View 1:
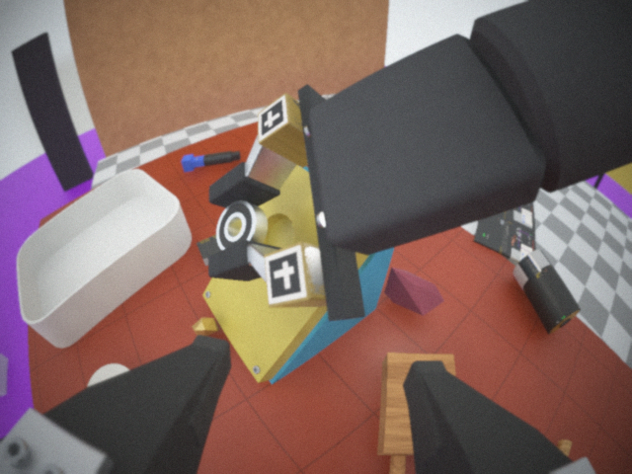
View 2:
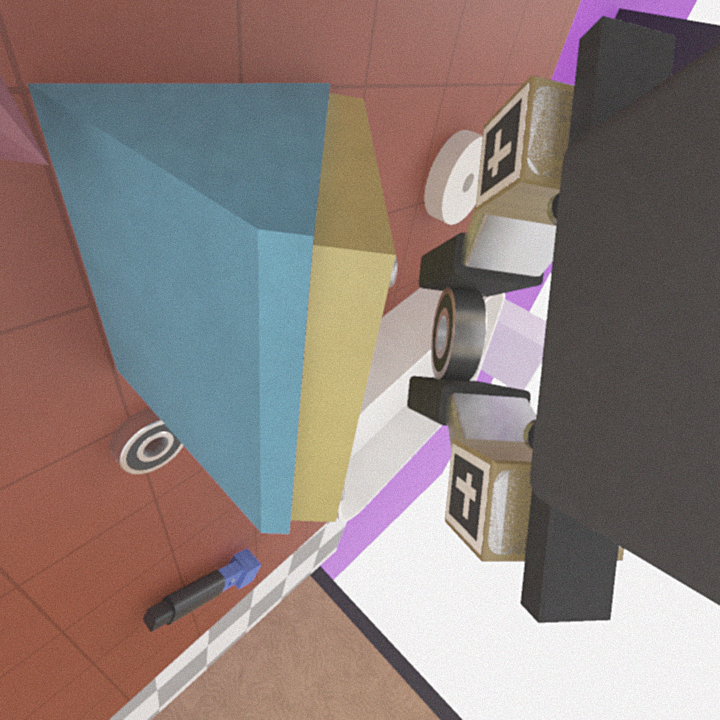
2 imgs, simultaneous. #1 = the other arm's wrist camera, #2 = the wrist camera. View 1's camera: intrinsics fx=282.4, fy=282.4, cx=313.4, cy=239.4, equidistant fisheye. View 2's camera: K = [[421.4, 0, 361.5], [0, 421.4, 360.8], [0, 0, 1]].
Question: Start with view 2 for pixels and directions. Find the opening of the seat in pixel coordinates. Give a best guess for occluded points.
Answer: [348, 337]
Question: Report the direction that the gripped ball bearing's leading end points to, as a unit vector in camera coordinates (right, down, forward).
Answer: [-0.99, -0.09, -0.06]
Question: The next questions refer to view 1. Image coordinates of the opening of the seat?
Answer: [274, 237]
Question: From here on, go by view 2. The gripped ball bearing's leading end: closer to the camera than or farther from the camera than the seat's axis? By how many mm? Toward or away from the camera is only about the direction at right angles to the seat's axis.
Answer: Closer, 4.0 mm
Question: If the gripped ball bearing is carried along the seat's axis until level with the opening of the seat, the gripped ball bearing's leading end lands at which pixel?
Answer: [351, 324]
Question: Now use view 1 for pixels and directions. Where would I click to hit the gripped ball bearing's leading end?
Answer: [246, 231]
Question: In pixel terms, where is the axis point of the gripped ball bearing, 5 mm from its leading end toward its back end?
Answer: [239, 228]
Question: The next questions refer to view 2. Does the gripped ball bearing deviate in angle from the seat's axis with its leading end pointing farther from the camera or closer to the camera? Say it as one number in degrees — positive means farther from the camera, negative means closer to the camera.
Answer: 4
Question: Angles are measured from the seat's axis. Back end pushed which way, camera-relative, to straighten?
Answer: Away from the camera.
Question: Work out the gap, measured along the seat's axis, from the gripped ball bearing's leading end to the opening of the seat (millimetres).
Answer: 25.2 mm
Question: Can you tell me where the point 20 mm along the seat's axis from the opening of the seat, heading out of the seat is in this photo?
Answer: [418, 344]
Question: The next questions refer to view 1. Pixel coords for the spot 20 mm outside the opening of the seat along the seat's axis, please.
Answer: [248, 228]
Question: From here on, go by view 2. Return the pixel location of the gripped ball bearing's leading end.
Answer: [441, 333]
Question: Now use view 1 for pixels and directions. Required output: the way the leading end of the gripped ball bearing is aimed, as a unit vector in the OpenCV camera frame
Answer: [0.50, 0.21, 0.84]
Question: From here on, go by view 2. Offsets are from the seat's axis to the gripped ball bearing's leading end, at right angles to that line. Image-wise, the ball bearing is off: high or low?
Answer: High
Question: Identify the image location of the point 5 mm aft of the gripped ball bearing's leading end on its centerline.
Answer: [459, 335]
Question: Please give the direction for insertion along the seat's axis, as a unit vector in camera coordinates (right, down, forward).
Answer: [-0.99, -0.09, -0.13]
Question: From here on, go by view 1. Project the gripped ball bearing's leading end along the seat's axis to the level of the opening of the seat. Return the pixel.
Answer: [281, 241]
